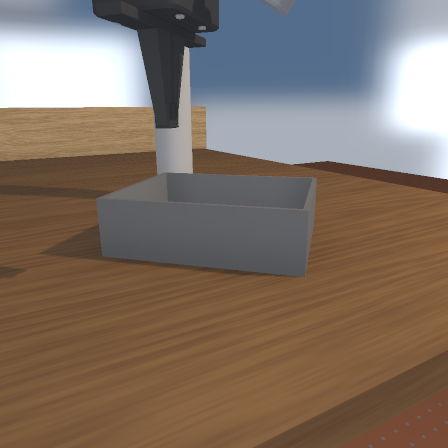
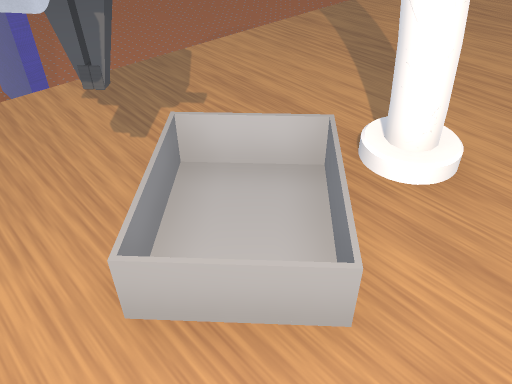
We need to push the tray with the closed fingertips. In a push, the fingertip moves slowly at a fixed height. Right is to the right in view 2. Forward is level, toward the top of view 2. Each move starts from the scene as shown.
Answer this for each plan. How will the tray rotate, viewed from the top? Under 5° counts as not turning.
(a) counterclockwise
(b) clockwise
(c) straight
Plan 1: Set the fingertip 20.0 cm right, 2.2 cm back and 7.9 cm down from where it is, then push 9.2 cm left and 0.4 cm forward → c
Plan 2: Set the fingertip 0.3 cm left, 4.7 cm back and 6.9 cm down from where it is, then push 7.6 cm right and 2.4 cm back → a
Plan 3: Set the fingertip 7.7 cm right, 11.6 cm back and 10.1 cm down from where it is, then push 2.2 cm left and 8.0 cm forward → b
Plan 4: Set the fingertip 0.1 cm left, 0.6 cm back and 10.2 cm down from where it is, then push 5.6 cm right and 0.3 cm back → c
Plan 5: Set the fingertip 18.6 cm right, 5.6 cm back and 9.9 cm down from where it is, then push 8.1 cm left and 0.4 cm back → b
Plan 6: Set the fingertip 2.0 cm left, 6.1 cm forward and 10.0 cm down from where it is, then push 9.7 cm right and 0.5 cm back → b
